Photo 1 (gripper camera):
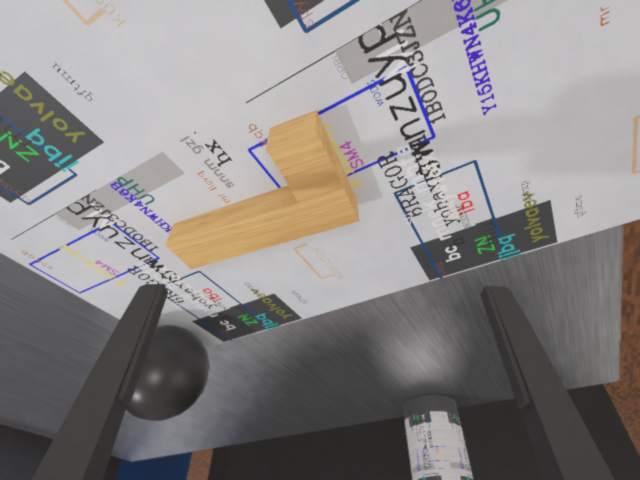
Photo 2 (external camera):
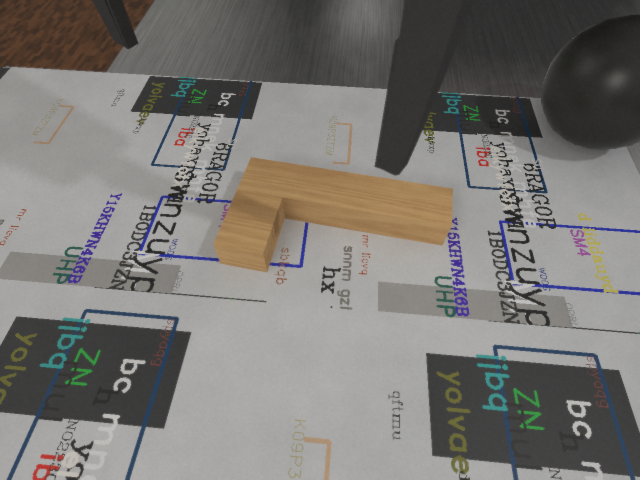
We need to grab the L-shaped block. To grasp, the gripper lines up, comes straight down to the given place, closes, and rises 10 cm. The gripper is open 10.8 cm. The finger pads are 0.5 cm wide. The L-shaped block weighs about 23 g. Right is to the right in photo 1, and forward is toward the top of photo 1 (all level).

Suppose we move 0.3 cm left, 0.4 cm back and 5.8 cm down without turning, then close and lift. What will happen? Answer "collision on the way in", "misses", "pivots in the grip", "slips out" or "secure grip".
secure grip

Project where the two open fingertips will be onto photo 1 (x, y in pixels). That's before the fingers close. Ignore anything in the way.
[198, 189] and [436, 190]

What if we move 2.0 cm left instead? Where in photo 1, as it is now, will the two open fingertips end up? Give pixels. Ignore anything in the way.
[108, 287] and [423, 289]

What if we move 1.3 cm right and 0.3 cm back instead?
[205, 292] and [516, 294]
